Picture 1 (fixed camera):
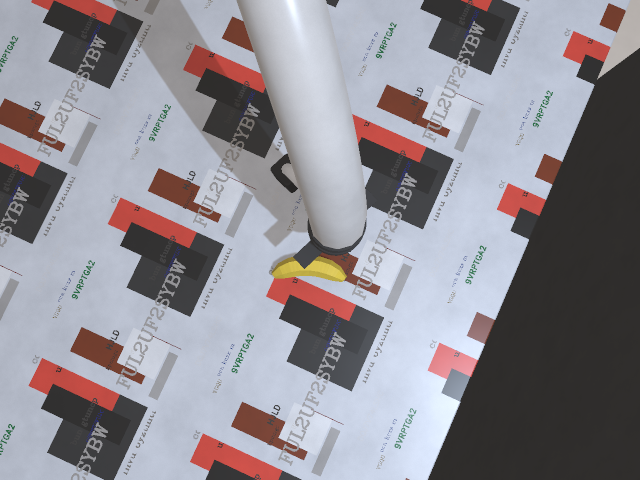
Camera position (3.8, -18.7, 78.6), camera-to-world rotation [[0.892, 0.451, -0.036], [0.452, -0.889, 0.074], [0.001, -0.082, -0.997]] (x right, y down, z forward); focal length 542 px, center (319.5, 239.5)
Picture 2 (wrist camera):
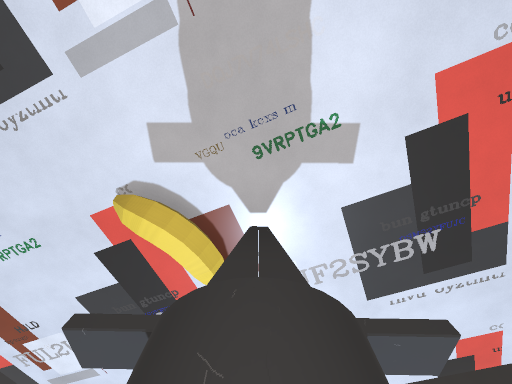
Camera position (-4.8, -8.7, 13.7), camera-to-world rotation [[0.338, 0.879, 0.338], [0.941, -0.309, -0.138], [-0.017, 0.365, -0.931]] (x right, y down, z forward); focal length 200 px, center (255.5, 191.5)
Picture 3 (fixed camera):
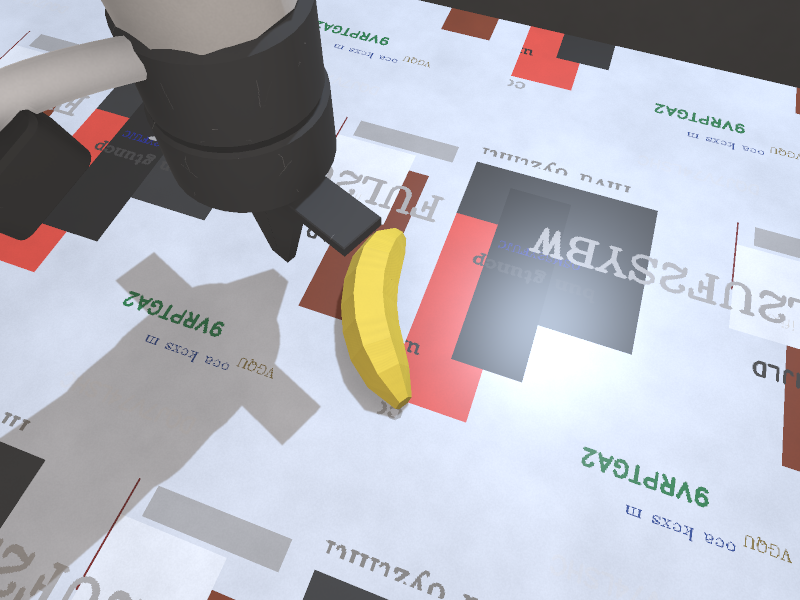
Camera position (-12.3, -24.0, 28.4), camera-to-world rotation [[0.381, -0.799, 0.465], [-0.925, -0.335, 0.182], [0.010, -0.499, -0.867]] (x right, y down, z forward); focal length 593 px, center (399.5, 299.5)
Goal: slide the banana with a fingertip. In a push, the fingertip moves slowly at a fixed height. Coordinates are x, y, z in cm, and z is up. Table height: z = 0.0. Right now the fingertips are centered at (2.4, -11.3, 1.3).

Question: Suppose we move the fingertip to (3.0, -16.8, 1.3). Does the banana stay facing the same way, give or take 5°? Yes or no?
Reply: No

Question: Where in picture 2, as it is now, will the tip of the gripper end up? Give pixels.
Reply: (193, 255)

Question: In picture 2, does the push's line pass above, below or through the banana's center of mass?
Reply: Below it
